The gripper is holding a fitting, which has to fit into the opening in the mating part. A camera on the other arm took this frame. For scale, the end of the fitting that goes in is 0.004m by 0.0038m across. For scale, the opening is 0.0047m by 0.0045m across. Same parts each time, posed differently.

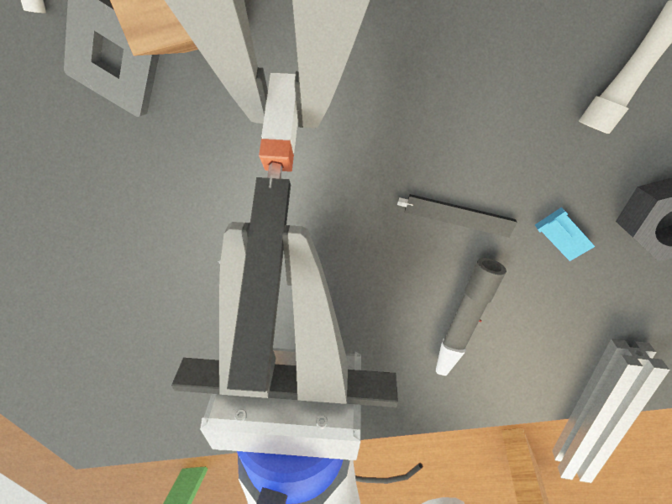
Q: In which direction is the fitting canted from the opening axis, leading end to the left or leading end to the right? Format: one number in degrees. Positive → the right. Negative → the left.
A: 0
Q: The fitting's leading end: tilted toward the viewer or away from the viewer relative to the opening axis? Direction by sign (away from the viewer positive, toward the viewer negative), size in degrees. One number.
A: 0
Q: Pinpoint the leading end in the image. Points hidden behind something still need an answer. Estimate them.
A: (275, 165)
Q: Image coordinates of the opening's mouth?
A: (276, 164)
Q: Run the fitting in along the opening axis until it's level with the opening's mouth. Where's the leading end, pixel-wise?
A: (276, 164)
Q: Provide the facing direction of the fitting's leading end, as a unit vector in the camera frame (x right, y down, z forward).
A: [0.07, -0.96, 0.25]

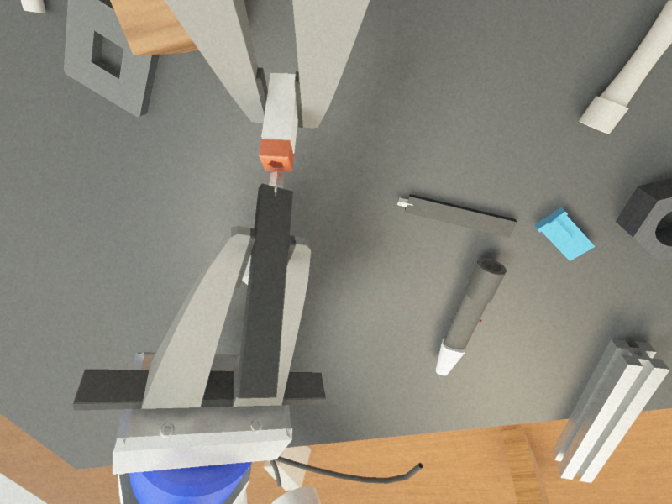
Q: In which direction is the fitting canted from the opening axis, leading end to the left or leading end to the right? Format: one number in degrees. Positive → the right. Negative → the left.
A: -1
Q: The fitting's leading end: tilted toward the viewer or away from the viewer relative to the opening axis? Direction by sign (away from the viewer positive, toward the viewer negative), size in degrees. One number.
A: 2
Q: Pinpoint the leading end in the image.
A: (277, 174)
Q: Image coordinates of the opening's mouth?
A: (276, 164)
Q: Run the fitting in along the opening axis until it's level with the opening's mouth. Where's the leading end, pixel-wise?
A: (278, 168)
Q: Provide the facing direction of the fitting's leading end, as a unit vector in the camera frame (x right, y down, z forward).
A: [0.04, -0.96, 0.28]

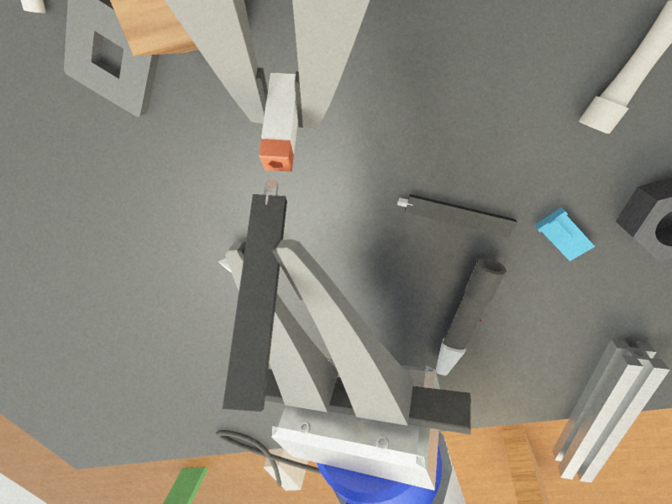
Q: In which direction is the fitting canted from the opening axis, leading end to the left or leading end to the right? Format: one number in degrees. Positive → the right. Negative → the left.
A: 0
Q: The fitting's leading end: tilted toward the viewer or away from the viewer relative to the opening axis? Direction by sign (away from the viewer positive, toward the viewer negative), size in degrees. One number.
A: 0
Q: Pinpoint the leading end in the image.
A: (272, 182)
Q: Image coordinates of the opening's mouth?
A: (276, 164)
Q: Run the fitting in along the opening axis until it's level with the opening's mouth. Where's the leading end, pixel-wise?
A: (274, 166)
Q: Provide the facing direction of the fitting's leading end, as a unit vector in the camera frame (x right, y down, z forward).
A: [0.07, -0.96, 0.25]

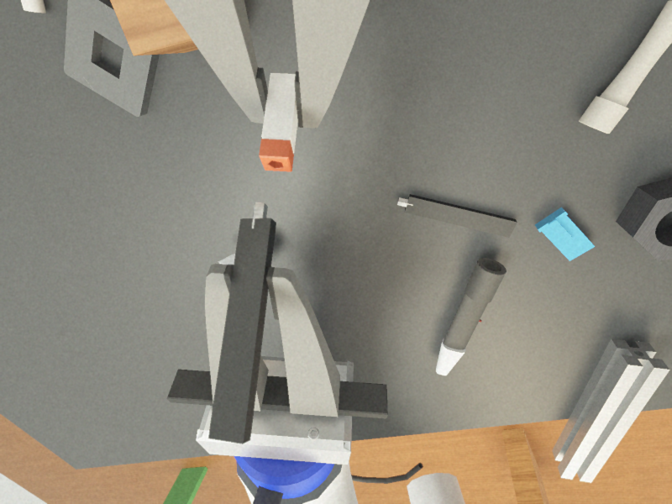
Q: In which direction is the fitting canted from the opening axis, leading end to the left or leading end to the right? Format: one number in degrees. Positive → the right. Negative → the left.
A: 0
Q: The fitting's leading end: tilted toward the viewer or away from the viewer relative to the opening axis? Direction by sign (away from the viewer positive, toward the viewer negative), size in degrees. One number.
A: 0
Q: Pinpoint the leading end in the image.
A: (260, 204)
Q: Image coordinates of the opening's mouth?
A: (276, 164)
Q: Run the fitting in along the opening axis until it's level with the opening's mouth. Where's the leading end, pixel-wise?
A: (265, 166)
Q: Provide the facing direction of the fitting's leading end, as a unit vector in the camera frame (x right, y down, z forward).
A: [0.07, -0.96, 0.25]

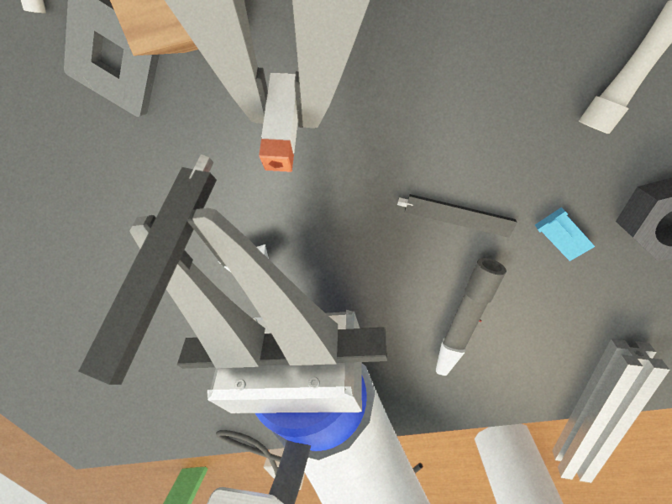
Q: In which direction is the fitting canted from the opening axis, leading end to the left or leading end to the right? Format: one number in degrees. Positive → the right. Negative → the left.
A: 14
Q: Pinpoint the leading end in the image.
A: (206, 158)
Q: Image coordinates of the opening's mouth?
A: (276, 164)
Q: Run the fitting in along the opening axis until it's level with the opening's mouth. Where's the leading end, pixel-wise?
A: (207, 155)
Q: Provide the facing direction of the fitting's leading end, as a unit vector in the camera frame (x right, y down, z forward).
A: [0.30, -0.91, 0.28]

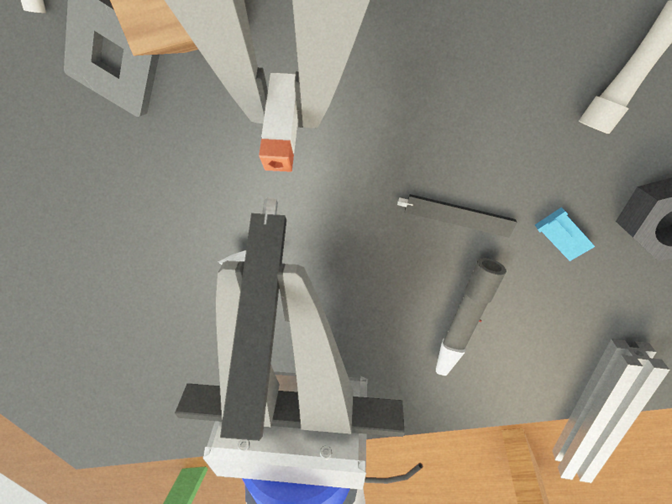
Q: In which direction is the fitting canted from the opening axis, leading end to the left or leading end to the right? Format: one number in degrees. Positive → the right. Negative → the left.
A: 0
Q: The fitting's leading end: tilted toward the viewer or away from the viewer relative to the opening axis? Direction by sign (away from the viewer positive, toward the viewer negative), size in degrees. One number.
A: 0
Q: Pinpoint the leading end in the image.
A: (271, 200)
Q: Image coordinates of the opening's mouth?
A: (276, 164)
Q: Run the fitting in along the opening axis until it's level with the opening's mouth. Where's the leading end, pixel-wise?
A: (275, 165)
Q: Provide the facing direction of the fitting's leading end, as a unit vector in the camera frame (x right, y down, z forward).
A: [0.07, -0.97, 0.25]
